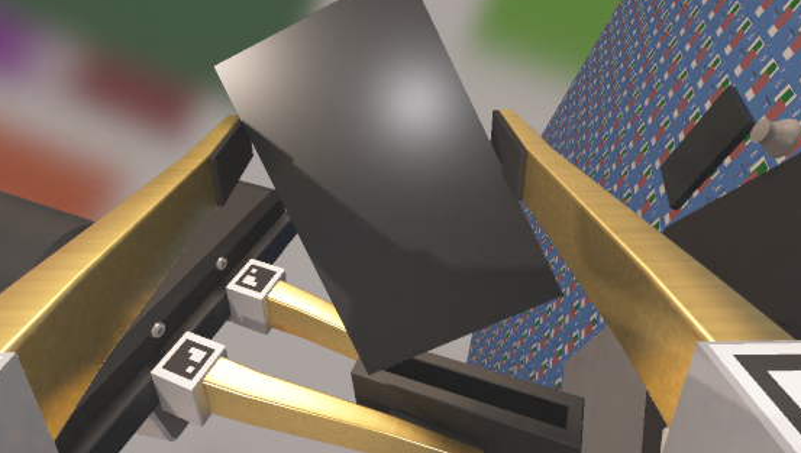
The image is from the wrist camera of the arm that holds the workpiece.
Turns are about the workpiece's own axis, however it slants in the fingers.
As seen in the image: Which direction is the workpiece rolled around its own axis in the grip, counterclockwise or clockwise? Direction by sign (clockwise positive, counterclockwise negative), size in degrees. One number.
6
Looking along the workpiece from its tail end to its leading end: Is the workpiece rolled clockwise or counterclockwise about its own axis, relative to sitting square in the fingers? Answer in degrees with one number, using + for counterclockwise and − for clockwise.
-6
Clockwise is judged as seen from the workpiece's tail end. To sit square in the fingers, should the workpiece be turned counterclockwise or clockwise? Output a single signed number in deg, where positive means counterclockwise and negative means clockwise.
6
